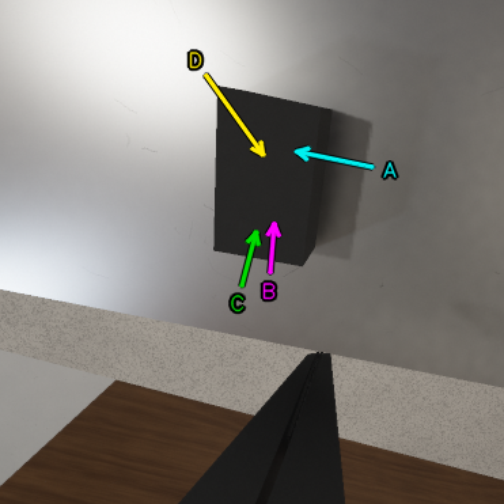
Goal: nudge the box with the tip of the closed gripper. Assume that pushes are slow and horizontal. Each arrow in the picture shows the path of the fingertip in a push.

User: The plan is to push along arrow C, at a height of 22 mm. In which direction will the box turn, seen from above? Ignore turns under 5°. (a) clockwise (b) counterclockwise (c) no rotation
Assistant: c
